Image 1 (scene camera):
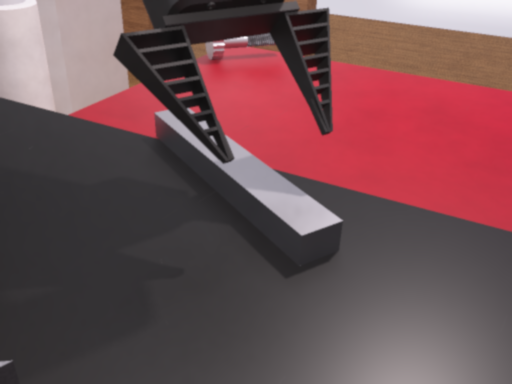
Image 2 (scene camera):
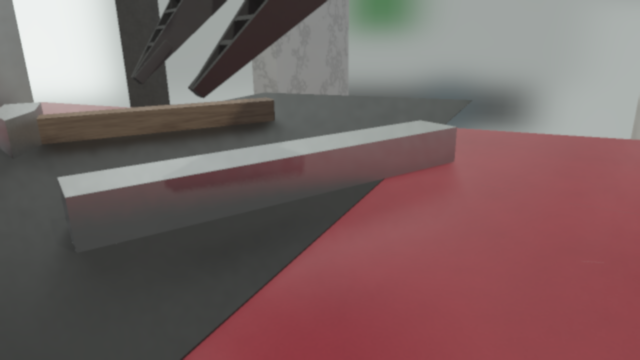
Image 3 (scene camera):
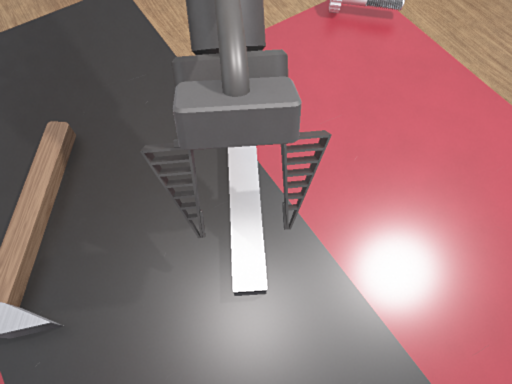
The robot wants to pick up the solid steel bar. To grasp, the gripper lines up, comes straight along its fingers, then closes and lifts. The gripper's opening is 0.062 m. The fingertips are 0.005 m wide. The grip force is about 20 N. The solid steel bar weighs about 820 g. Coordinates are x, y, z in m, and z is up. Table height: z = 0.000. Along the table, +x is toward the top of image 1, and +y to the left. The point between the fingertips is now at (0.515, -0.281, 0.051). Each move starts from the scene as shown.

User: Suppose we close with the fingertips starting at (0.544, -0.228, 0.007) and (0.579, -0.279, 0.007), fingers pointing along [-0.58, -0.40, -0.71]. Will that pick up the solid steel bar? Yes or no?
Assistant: Yes

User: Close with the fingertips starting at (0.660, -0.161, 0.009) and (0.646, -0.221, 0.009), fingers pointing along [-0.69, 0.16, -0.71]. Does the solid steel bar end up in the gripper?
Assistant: No

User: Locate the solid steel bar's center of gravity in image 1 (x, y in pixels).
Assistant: (231, 170)
